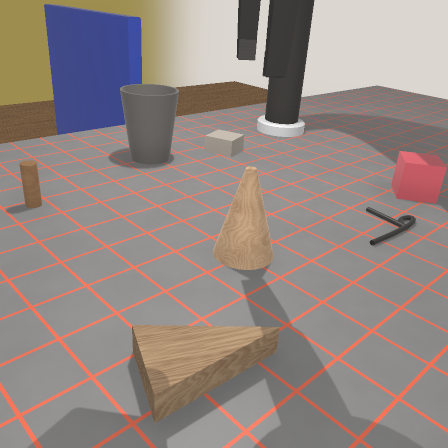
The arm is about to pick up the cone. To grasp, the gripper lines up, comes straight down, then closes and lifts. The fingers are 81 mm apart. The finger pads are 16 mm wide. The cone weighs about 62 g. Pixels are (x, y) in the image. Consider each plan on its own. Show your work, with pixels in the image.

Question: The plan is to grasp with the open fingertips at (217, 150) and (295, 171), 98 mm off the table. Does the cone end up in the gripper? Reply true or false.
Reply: Way in: clear.
Between the pads: nothing. They close 8 mm short of it.
Answer: false

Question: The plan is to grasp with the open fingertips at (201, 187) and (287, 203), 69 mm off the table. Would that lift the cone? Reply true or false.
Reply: Way in: clear.
The fingers overlap it by 9 mm from their tips.
They meet a corner or a slope.
That's too steep for friction to hold.
Answer: false

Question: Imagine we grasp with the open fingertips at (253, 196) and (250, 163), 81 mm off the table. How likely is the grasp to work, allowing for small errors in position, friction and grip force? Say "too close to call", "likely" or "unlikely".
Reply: Way in: clear.
The fingers overlap it by 8 mm from their tips.
Width at the pads: 14 mm
Once gripped, the pads press on it about 15° from head-on.
Weight: about 62 g
Center of mass: (245, 229), 0 mm horizontally from the middle of where it's gripped
The pads can hold that.
Answer: likely

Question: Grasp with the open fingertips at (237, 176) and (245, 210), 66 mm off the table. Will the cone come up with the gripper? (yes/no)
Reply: Way in: clear.
The fingers overlap it by 24 mm from their tips.
Width at the pads: 23 mm
Once gripped, the pads press on it about 15° from head-on.
Weight: about 62 g
Center of mass: (245, 229), 5 mm horizontally from the middle of where it's gripped
The pads can hold that.
Answer: yes

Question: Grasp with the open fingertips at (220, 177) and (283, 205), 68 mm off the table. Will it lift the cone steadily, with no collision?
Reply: Way in: clear.
The fingers overlap it by 22 mm from their tips.
Width at the pads: 21 mm
Once gripped, the pads press on it about 15° from head-on.
Weight: about 62 g
Center of mass: (245, 229), 0 mm horizontally from the middle of where it's gripped
The pads can hold that.
Answer: Yes.

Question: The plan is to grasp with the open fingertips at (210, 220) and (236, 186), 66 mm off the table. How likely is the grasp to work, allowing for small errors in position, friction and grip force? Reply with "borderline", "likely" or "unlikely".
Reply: Way in: clear.
The fingers overlap it by 16 mm from their tips.
They only catch its edge, so the first finger pushes it aside.
Answer: unlikely

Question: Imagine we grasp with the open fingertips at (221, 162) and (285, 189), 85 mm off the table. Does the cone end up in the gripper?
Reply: Way in: clear.
The fingers overlap it by 5 mm from their tips.
Width at the pads: 13 mm
Once gripped, the pads press on it about 15° from head-on.
Weight: about 62 g
Center of mass: (245, 229), 0 mm horizontally from the middle of where it's gripped
The pads can hold that.
Answer: Yes

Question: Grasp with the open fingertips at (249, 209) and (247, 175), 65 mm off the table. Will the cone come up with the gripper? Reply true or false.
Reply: Way in: clear.
The fingers overlap it by 25 mm from their tips.
Width at the pads: 23 mm
Once gripped, the pads press on it about 15° from head-on.
Weight: about 62 g
Center of mass: (245, 229), 1 mm horizontally from the middle of where it's gripped
The pads can hold that.
Answer: true
